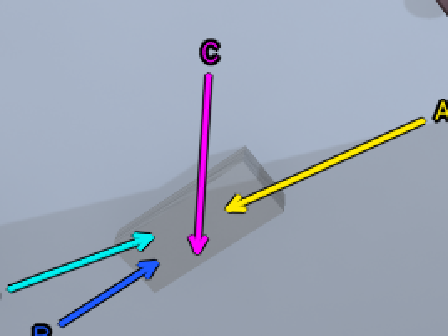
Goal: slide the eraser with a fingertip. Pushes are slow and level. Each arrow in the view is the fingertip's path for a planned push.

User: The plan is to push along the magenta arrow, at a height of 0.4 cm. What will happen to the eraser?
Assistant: It slides, and turns clockwise by about 35° (seen from above).
